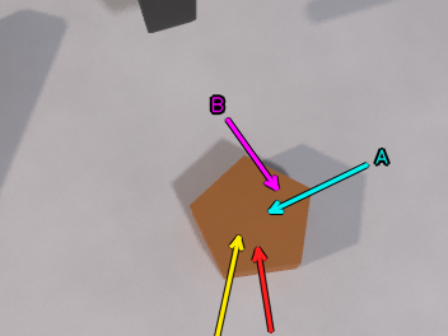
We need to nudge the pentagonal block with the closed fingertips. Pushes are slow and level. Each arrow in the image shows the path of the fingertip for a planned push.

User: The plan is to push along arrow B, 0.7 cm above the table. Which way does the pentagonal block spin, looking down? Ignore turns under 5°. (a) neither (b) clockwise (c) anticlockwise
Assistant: b
